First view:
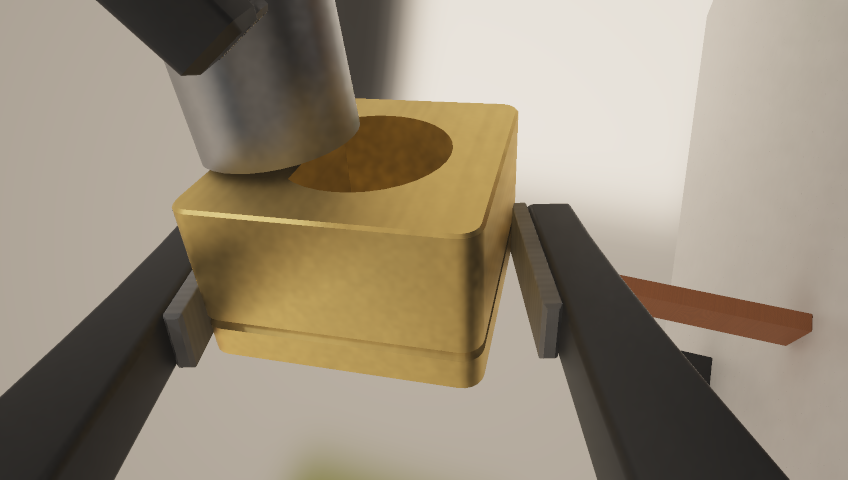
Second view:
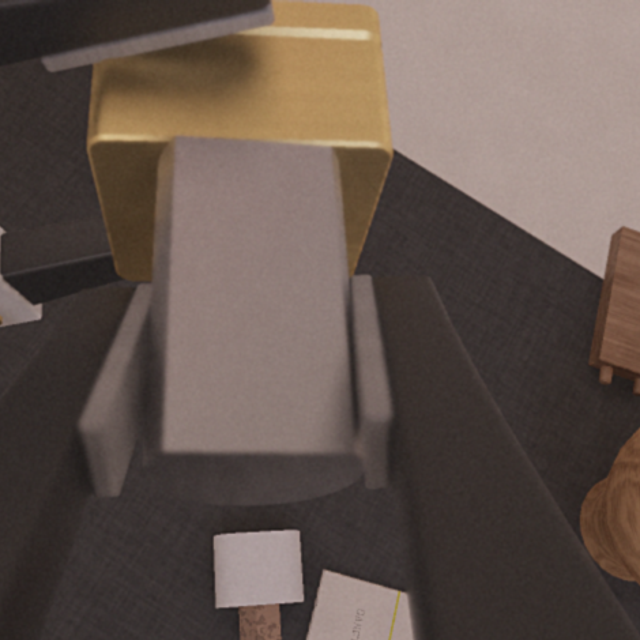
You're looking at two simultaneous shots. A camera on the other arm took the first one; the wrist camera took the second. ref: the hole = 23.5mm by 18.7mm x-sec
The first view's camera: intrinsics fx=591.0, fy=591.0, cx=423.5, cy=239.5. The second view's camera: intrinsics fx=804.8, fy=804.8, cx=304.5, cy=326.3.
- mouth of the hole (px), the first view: (365, 149)
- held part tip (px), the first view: (279, 136)
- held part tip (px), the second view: (249, 175)
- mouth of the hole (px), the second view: (239, 222)
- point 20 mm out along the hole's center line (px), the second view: (240, 355)
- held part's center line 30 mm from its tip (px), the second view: (253, 395)
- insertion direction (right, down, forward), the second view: [-0.04, -0.91, 0.40]
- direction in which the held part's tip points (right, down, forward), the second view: [-0.05, -0.88, 0.48]
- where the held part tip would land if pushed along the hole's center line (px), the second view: (249, 170)
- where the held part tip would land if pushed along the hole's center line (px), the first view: (281, 141)
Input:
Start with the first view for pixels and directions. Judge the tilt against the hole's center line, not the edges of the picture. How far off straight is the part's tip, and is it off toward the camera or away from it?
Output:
2°, toward the camera
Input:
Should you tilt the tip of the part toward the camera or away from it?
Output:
away
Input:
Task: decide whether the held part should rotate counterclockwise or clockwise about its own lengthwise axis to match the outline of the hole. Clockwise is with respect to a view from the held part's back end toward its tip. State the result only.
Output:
counterclockwise
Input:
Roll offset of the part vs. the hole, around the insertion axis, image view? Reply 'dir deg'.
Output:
cw 3
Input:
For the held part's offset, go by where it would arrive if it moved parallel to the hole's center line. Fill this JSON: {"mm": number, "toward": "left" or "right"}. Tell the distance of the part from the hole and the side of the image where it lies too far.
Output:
{"mm": 11.1, "toward": "left"}
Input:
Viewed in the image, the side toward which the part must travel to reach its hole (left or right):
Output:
Right
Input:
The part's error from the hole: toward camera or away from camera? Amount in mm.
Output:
Away from camera, 6.3 mm.
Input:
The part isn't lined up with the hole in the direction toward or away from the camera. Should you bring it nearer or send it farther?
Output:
Nearer
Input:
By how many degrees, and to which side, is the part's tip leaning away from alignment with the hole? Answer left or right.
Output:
4 degrees, right
